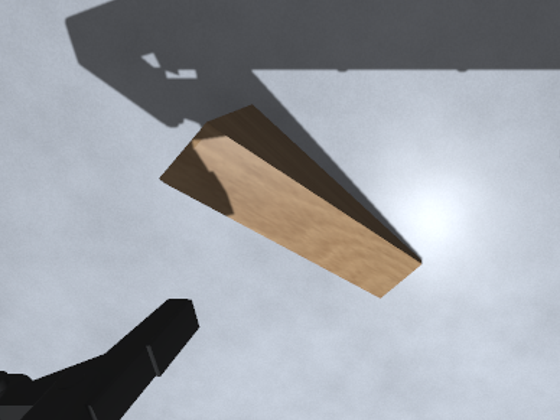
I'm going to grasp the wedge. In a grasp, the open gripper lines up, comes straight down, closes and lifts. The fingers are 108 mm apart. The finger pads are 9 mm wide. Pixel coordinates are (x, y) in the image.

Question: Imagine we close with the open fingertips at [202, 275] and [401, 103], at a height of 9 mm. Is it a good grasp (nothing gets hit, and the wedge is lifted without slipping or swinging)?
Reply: Yes
